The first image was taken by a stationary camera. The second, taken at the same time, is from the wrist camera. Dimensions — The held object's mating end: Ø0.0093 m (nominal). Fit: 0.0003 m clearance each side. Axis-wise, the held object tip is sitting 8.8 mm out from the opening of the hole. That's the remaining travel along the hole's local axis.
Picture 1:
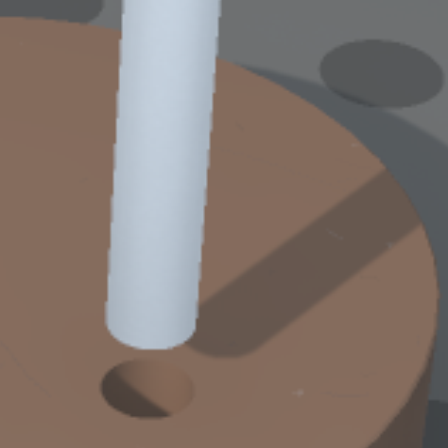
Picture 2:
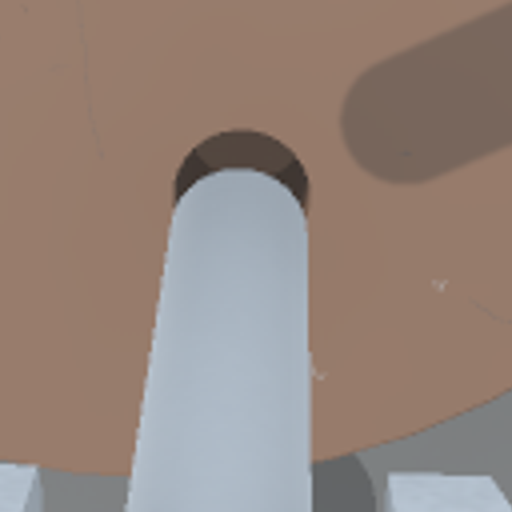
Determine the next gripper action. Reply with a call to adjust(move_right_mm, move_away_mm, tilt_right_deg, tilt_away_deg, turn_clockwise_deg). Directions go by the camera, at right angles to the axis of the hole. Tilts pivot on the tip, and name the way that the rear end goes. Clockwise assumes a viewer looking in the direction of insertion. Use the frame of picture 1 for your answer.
adjust(0.1, -0.2, 0, 0, 0)
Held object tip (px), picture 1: (151, 321)
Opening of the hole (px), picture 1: (147, 388)
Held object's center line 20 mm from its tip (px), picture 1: (161, 163)
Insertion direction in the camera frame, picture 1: [-0.06, 0.84, 0.53]
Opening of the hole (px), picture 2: (241, 196)
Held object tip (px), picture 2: (238, 235)
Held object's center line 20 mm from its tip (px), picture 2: (230, 346)
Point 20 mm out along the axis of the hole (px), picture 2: (234, 297)
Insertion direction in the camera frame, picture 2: [0.01, -0.45, 0.89]
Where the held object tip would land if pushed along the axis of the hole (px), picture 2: (241, 194)
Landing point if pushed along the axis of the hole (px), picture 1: (146, 387)
